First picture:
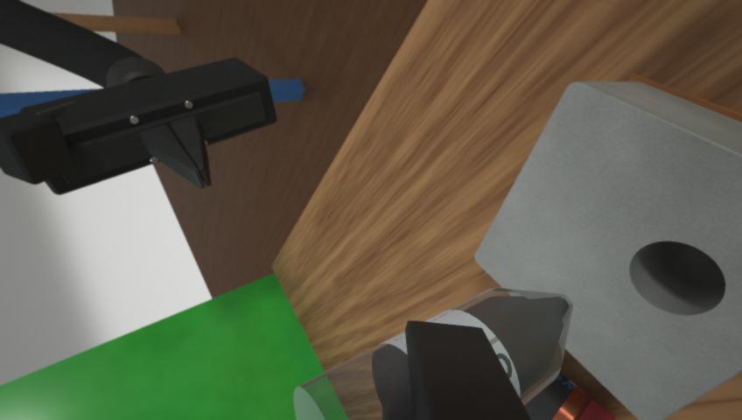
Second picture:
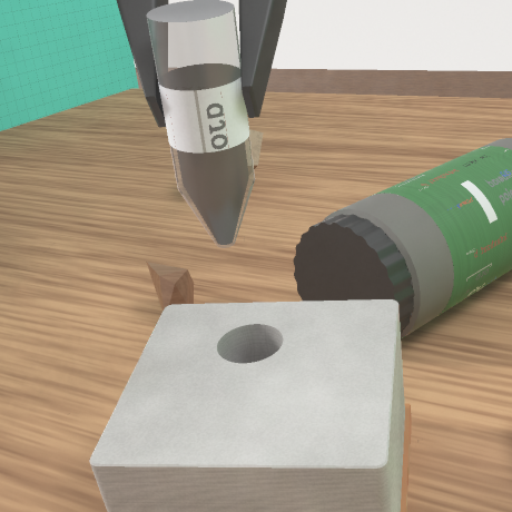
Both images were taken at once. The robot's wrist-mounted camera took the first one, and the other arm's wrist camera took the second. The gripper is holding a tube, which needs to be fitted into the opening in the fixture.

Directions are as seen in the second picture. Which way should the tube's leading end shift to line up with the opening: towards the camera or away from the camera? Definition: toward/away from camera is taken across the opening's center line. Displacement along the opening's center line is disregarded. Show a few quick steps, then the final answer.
The second picture: tip at (225, 243), opening at (250, 343)
The first picture: tip at (561, 303), opening at (673, 278)
Let g be the gap along the axis, d the offset away from the second picture's camera, and s the offset to the right in the second picture
s ≈ -1.7 mm
In the second picture it looks 30.3 mm out along the axis: 0.82 g + 0.57 d = 30.3
In the first picture it looks -10.5 mm across the axis (down is positive): 0.94 d + 0.34 s = -10.5
Solving: g = 44.3 mm, d = -10.6 mm
Answer: away
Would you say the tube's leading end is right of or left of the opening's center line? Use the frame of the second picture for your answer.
left
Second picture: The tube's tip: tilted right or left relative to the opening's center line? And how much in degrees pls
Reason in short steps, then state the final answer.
Tip at (225, 243)
50 mm back along its center line: (200, 75)
If it were straight, that would be at (193, 75)
The difference has a component of 6.8 px right
At about 3.85 px/mm, that's 6.8 / 3.85 = 1.8 mm
Its tail end leans asin(1.8 / 50) = 2° that way, so its tip points left
Answer: 2 degrees left
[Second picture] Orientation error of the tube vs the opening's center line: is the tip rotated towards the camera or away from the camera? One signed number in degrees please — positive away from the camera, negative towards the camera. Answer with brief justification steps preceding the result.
Tip at (225, 243)
50 mm back along its center line: (200, 75)
If it were straight, that would be at (193, 75)
The difference has a component of 0.8 px towards the camera
At about 1.12 px/mm, that's 0.8 / 1.12 = 0.7 mm
Its tail end leans asin(0.7 / 50) = 1° that way, so its tip points away from the camera
Answer: 1
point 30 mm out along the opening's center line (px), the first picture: (630, 313)
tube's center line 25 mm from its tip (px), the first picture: (497, 345)
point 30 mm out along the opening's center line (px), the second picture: (235, 266)
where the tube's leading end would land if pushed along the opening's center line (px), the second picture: (248, 362)
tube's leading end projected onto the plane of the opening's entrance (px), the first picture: (635, 257)
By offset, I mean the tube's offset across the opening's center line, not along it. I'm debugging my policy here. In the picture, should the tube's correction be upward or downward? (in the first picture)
Downward
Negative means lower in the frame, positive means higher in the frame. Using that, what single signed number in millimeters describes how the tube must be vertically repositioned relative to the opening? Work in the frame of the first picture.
-2.6 mm
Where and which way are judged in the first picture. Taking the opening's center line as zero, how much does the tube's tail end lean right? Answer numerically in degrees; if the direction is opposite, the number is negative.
-1
